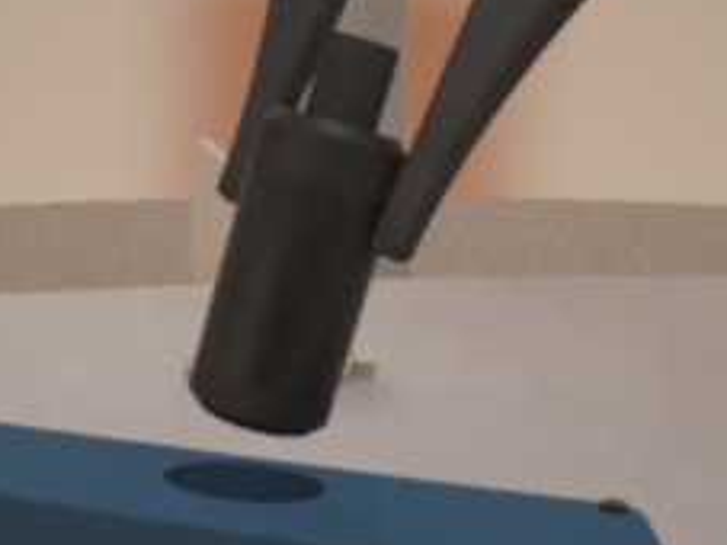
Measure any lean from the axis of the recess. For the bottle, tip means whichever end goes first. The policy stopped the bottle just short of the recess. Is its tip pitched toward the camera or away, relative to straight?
Its tip is pitched away from the camera.
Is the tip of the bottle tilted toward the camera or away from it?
away
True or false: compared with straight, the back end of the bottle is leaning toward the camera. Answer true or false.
true
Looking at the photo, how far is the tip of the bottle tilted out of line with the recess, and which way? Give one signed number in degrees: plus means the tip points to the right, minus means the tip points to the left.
-10°
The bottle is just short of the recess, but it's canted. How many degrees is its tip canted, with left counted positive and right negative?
+10°
